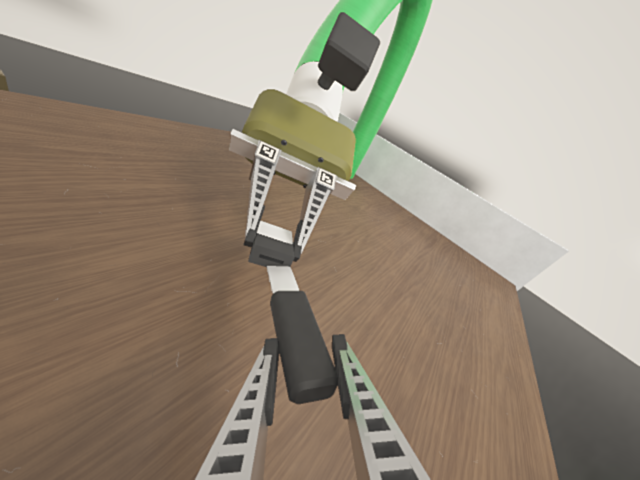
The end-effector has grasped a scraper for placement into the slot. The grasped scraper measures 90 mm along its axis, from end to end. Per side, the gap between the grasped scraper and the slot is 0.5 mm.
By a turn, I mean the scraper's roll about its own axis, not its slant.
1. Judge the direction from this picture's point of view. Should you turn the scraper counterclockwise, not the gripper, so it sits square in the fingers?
yes

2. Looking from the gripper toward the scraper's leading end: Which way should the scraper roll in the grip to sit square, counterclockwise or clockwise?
counterclockwise

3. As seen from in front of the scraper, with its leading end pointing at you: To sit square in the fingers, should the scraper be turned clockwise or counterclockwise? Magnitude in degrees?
clockwise, 14.6 degrees
